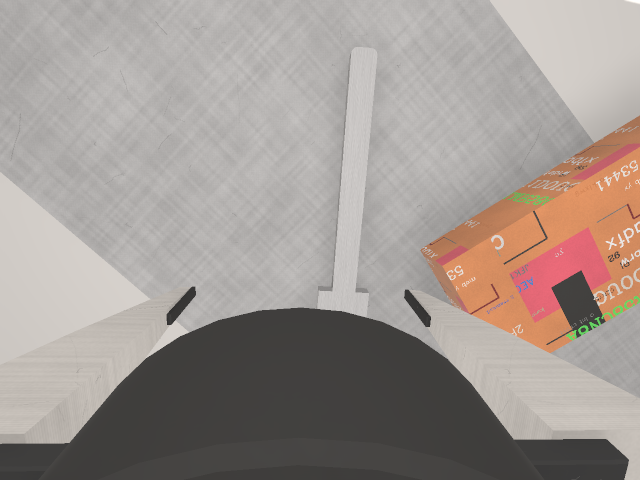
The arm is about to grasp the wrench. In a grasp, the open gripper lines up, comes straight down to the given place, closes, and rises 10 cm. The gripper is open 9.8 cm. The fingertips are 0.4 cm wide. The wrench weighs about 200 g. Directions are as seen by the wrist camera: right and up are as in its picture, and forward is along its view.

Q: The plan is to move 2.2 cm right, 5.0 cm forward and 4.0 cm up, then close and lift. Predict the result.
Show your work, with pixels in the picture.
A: Open fingertips: [262, 213] and [420, 217]
Their height above the table: 0.5 cm
Way in: clear.
The fingers overlap it by 0.4 cm from their tips.
Width at the pads: 1.4 cm
Once gripped, the pads press on it head-on.
Weight: about 200 g
Center of mass: [349, 219], 0.2 cm horizontally from the middle of where it's gripped
The pads can hold that.
Answer: It's held firmly, and lifts cleanly.
